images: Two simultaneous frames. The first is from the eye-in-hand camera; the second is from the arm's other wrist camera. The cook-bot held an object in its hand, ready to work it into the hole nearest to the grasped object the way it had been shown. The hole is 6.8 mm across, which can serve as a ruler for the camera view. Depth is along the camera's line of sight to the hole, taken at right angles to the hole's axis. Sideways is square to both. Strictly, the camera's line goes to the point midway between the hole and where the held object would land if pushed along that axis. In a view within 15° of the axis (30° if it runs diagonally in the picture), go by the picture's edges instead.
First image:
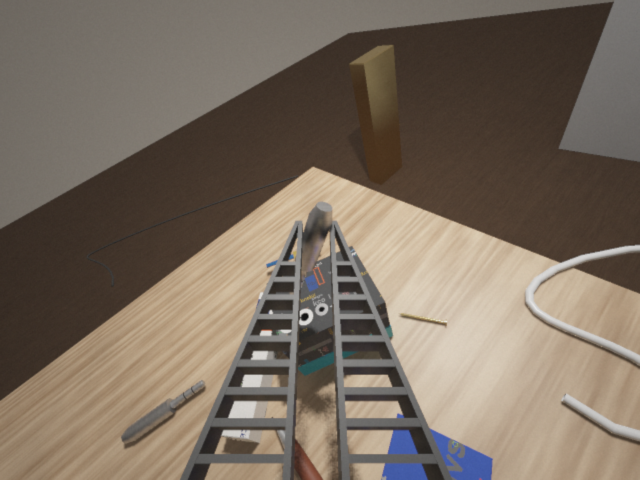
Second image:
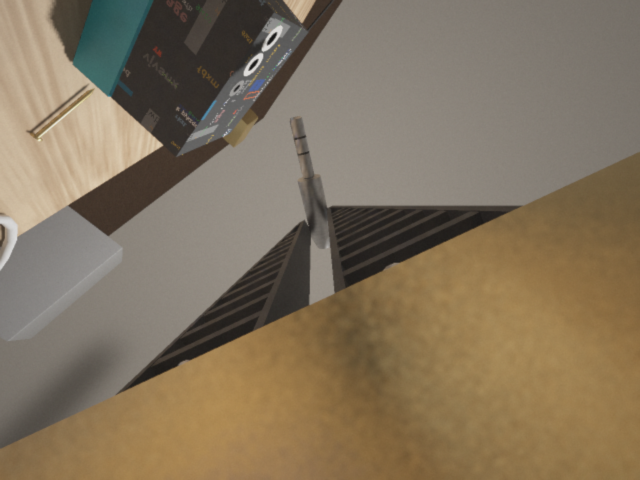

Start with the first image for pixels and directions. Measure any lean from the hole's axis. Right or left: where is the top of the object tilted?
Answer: right
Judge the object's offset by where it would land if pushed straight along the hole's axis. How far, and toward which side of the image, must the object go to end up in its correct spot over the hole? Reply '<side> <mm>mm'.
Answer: left 2.1mm
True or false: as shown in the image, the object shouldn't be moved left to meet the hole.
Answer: False
